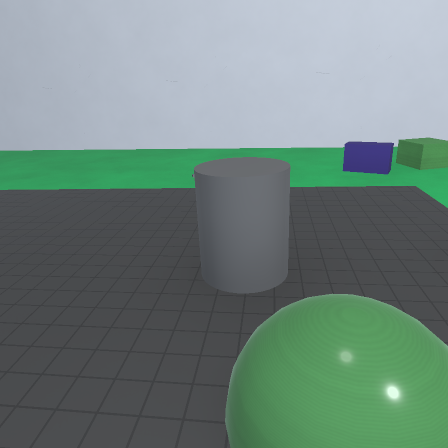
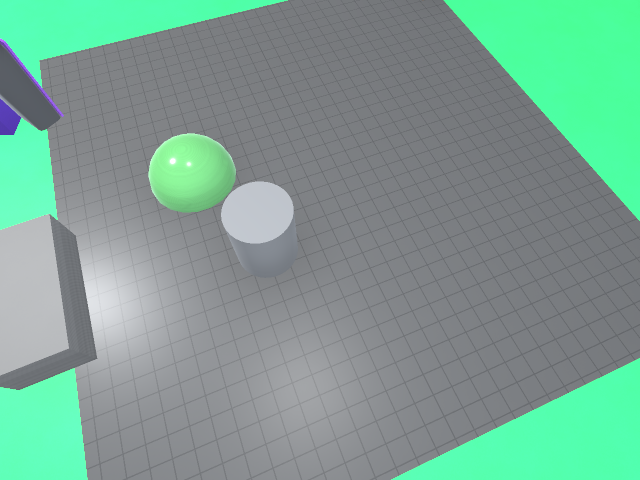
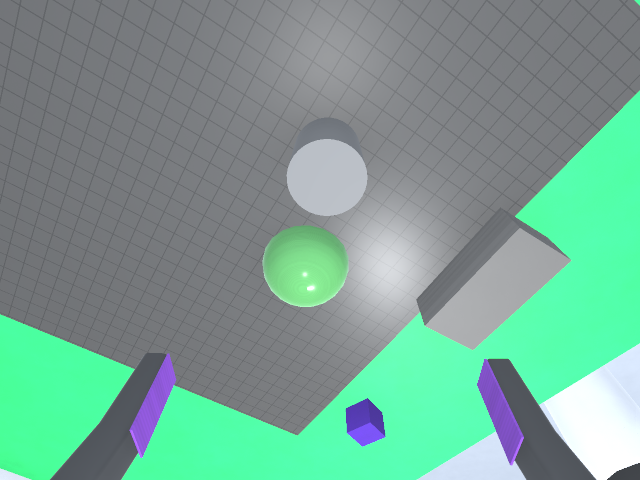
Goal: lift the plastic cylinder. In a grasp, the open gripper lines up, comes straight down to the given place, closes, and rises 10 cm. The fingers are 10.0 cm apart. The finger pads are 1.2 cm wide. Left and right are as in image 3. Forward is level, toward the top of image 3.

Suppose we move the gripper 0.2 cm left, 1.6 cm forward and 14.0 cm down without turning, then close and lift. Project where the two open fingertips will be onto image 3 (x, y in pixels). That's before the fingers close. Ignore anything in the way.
[244, 175] and [404, 176]

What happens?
It's held firmly, and lifts cleanly.

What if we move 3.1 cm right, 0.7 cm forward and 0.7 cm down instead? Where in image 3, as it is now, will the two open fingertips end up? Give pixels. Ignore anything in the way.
[269, 337] and [571, 341]

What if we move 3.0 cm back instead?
[188, 424] and [463, 429]
